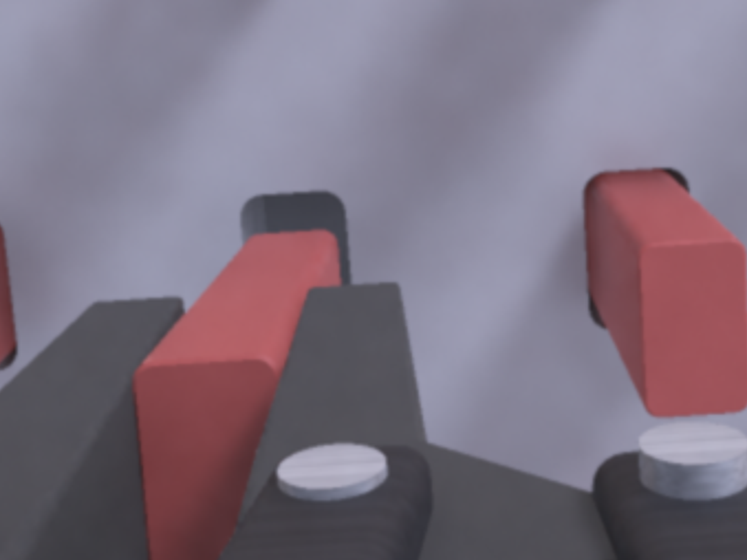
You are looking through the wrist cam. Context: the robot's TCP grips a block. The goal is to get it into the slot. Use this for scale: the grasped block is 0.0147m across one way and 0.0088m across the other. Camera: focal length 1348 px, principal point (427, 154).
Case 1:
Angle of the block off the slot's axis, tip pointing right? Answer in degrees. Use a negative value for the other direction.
0

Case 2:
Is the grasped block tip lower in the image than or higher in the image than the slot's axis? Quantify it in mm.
Lower, 1 mm

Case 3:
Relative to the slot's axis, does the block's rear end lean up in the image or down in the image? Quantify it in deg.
Up, 3°

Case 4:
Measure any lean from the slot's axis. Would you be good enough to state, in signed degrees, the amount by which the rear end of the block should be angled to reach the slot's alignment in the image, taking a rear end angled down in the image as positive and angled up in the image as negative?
+3°

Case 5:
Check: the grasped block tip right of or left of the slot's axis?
Right

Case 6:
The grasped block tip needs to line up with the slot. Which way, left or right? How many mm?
Left, 1 mm

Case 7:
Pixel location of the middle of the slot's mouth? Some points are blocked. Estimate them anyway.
(297, 272)

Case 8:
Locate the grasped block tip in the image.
(295, 308)

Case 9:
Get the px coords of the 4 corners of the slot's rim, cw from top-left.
(237, 196), (344, 188), (356, 347), (252, 354)

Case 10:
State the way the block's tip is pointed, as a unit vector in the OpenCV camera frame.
[0.00, -0.10, 1.00]

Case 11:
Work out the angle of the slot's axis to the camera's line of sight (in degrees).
15°

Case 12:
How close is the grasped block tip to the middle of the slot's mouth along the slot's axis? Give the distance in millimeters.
Can't tell exactly when looking along the axis: roughly 1 to 16 mm. A look from the side would help.

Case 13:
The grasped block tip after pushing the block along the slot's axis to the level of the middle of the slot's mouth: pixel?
(305, 281)

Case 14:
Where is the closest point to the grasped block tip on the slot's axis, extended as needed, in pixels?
(287, 297)
